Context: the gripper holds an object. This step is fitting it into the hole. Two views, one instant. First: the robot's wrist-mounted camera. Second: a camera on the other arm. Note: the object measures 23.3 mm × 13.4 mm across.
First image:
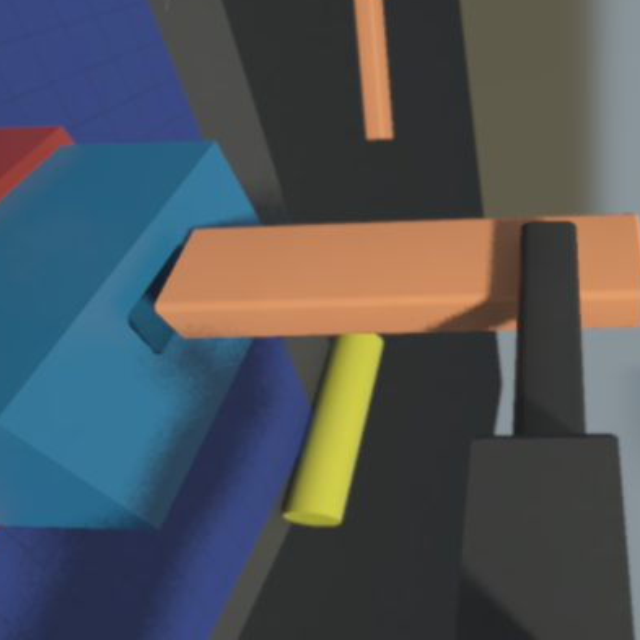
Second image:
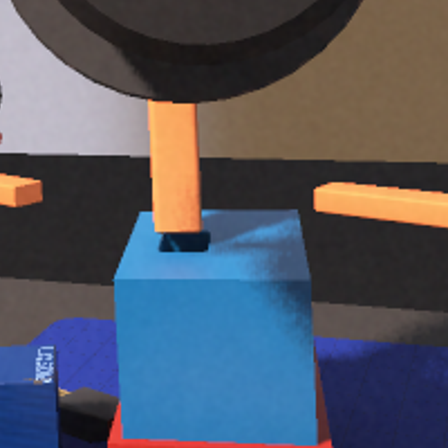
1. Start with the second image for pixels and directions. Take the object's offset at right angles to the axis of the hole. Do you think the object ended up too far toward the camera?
No

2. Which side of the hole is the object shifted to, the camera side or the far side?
The far side, 3.0 mm.

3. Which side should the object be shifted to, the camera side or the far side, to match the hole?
The camera side, 3.0 mm.

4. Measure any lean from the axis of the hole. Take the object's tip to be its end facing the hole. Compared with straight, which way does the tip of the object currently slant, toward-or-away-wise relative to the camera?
Toward the camera

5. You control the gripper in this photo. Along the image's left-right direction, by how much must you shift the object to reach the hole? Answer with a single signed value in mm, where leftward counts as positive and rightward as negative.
-1.9 mm
